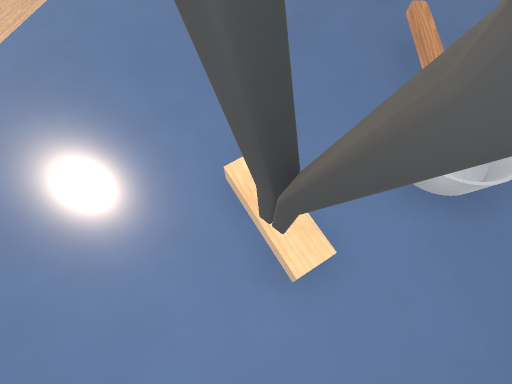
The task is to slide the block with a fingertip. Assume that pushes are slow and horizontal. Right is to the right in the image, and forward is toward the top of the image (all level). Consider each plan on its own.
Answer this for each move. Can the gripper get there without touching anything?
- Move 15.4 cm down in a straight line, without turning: Yes
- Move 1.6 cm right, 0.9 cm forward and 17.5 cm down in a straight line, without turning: No
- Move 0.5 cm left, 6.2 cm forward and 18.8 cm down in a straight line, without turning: No
